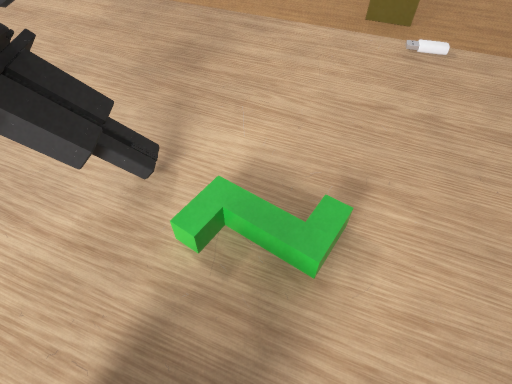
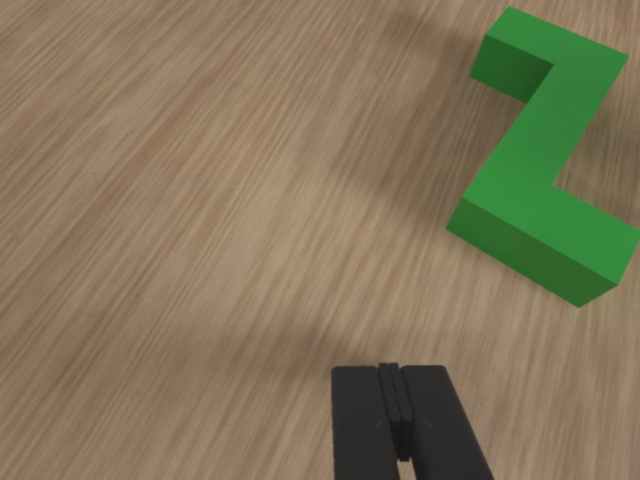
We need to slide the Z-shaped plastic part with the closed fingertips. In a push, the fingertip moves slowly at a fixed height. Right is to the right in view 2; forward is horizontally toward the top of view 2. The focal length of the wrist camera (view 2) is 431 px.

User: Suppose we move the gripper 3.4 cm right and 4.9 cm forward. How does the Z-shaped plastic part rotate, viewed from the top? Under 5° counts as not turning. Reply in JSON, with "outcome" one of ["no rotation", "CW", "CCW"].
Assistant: {"outcome": "no rotation"}

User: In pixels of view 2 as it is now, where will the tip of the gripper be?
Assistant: (496, 199)
